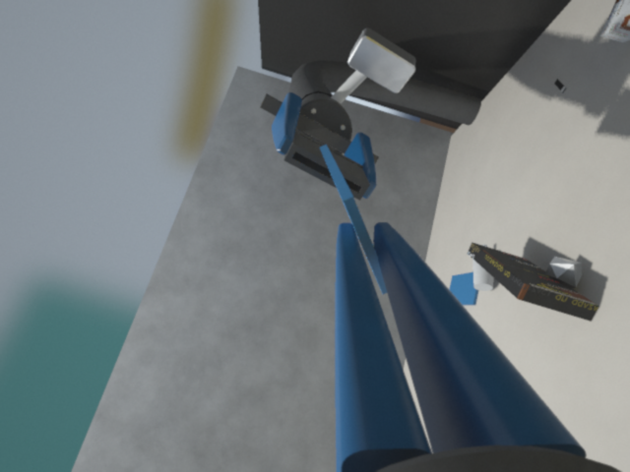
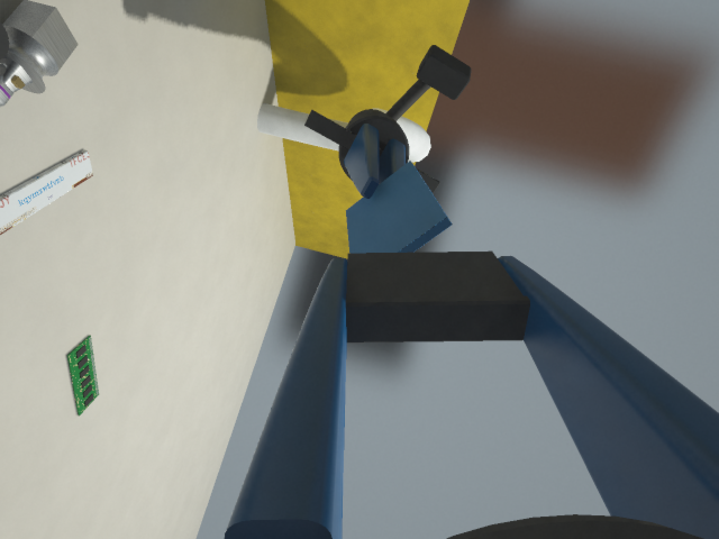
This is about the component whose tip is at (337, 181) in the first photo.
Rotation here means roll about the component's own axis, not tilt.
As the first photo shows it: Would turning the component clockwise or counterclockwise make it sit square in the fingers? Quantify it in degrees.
clockwise, 23 degrees
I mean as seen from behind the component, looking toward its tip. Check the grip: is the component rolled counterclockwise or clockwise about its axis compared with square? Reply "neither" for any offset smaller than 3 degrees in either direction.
counterclockwise
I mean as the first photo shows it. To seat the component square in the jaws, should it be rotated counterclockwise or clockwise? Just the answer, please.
clockwise
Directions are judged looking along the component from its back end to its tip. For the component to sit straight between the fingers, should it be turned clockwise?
yes
